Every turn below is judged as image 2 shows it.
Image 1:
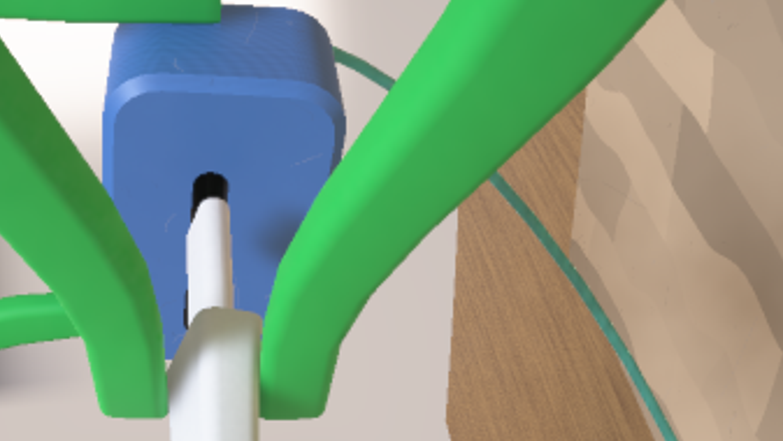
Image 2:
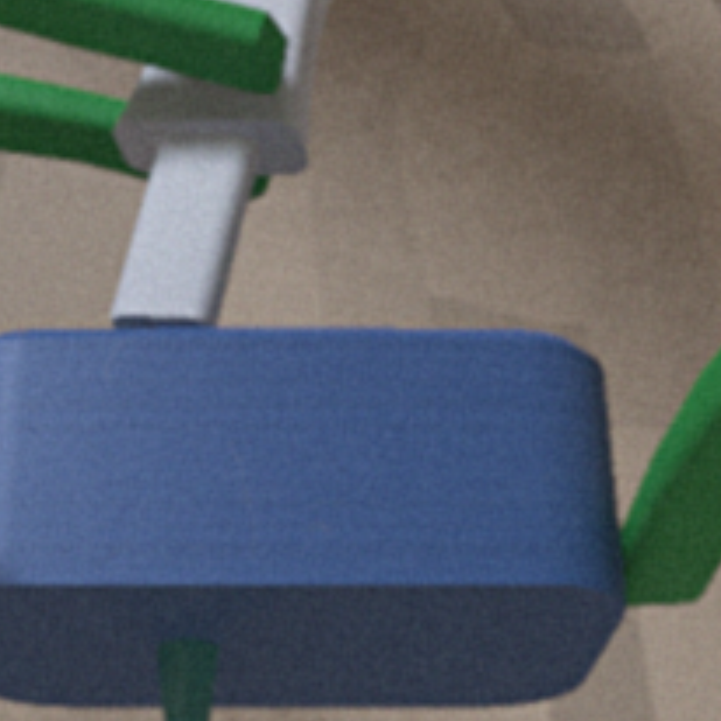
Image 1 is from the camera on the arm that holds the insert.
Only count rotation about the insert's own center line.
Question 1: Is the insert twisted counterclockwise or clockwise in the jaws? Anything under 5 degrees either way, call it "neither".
Counterclockwise
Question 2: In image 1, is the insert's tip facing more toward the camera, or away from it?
Away
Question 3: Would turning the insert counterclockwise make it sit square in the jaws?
No
